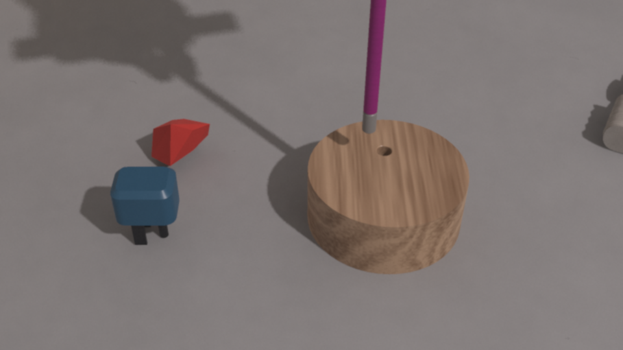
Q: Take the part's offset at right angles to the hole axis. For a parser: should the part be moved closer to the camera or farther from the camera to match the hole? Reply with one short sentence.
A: It should be moved farther from the camera.
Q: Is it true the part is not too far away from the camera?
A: Yes
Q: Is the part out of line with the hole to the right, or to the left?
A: left
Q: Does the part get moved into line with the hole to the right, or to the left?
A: right
